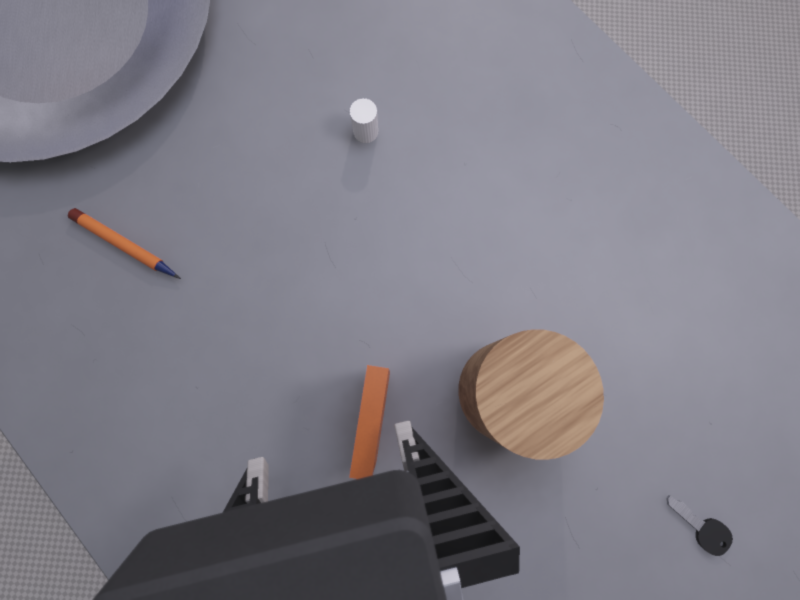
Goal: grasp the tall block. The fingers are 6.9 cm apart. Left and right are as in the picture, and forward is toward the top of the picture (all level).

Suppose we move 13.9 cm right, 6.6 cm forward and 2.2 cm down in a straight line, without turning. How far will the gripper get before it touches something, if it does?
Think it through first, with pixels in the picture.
Path of the gripper's tip: (331, 444) to (572, 324)
Height above the table: 8.0 cm to 5.7 cm
After 3.6 cm, a finger hits the cylinder at (480, 413).
Answer: About 3.6 cm
